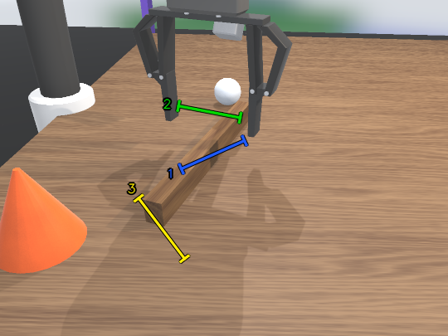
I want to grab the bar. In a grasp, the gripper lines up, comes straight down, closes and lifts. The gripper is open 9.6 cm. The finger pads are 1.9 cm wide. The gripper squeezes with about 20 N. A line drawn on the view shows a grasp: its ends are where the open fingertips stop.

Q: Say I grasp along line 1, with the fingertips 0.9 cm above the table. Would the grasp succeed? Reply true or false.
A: false
